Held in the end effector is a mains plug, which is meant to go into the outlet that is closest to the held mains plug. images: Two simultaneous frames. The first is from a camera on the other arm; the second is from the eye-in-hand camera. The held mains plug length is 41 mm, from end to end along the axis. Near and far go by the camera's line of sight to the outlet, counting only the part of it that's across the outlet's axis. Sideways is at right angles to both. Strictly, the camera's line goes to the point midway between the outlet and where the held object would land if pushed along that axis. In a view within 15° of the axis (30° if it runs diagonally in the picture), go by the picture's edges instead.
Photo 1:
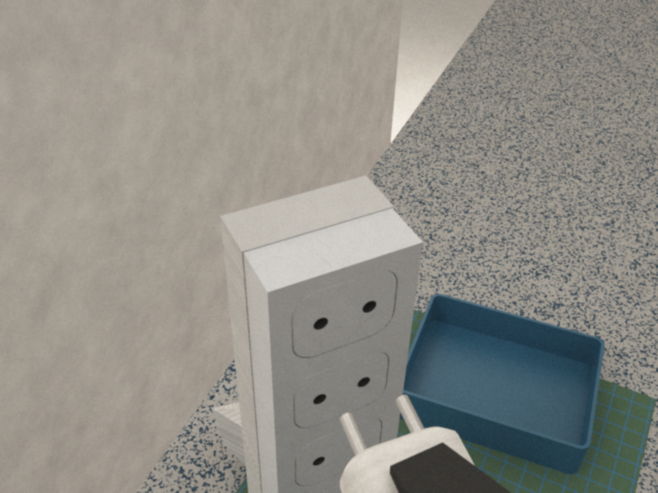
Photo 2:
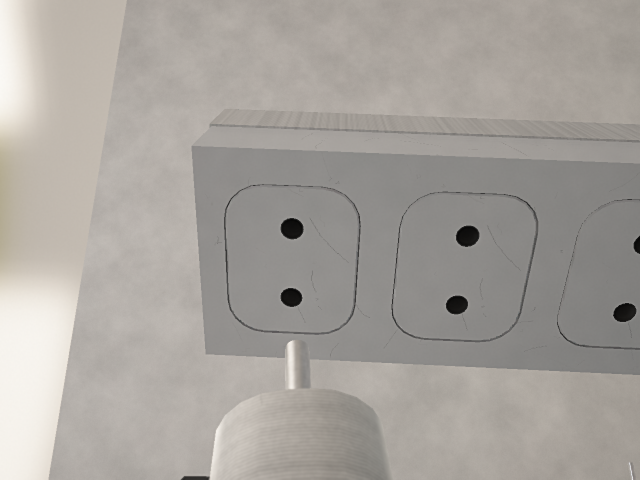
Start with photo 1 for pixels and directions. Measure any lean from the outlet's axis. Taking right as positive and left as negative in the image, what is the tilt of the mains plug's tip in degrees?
7°
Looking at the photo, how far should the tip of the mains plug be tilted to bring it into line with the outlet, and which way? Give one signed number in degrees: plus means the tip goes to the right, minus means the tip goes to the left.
-7°
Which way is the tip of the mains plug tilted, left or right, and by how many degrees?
Right, 7 degrees
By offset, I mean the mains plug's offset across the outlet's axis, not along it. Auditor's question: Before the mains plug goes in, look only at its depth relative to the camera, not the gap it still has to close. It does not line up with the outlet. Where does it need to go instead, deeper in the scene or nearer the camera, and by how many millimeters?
Nearer the camera, 0.8 mm
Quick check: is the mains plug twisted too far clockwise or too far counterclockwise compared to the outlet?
counterclockwise
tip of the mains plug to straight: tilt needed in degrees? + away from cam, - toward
+3°
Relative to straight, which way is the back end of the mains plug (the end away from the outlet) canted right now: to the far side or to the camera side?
Far side
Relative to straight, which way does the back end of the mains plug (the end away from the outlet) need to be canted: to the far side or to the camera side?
Camera side
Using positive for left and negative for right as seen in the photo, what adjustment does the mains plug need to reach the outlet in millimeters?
-9.1 mm
